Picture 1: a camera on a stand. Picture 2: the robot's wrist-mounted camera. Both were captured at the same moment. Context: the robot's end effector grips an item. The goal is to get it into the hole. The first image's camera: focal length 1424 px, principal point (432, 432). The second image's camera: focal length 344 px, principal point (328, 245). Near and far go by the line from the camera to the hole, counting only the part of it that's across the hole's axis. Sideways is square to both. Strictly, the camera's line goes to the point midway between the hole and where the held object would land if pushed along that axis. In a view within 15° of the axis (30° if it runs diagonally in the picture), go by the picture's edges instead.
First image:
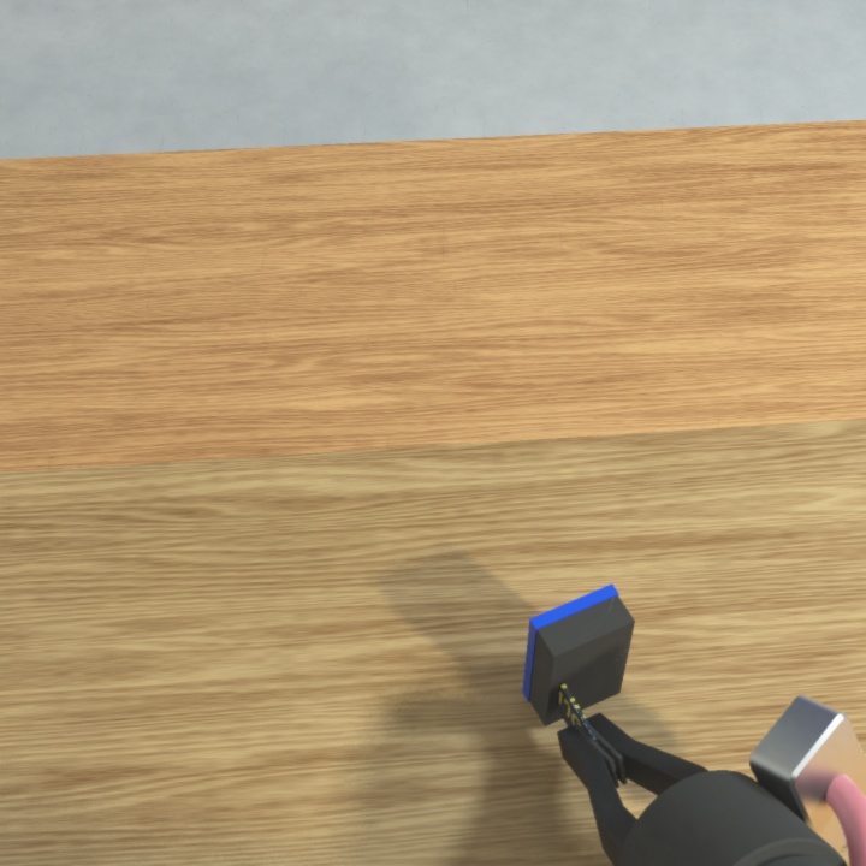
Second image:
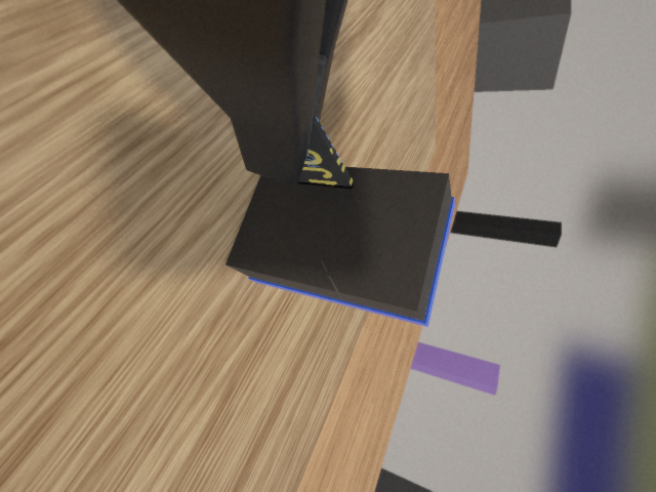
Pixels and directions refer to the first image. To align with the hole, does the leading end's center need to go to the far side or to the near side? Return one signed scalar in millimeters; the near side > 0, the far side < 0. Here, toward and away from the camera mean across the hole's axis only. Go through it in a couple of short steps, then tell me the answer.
The first image: leading end at (560, 695), hole at (560, 695)
The second image: leading end at (321, 181), hole at (320, 181)
Let g be the gap along the axis, d the offset away from the first image's camera, and s the offset to the right in the first image
s ≈ -0.1 mm
In the first image it looks 0.1 mm out along the axis: 0.92 g + 0.39 d = 0.1
In the second image it looks 0.2 mm across the axis (right is positive): -0.86 d - 0.51 s = 0.2
Solving: g = 0.2 mm, d = -0.2 mm
Answer: -0.2

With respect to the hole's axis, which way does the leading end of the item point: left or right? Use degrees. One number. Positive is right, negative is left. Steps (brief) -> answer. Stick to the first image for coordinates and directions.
Leading end at (560, 695)
10 mm back along its center line: (570, 712)
If it were straight, that would be at (570, 712)
The difference has a component of 0.0 px left
At about 2.11 px/mm, that's 0.0 / 2.11 = 0.0 mm
Its back end leans asin(0.0 / 10) = 0° that way
Answer: 0

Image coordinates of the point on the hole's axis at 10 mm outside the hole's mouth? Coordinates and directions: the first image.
(571, 712)

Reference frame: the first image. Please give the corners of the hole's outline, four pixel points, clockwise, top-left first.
(560, 684), (564, 681), (561, 706), (556, 708)

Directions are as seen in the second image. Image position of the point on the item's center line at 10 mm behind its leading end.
(309, 165)

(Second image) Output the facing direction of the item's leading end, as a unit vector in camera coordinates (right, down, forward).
[0.36, 0.36, 0.86]

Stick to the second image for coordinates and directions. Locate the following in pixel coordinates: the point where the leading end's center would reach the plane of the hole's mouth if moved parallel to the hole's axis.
(321, 181)

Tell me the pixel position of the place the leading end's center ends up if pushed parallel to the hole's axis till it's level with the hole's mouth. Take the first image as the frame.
(560, 695)

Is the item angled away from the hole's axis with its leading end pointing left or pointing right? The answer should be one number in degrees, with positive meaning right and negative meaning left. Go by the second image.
0
